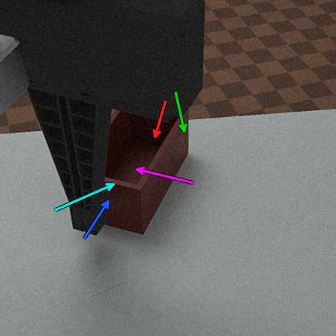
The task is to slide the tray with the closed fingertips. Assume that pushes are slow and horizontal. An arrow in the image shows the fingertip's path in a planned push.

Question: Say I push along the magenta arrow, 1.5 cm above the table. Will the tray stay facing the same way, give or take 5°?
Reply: Yes.
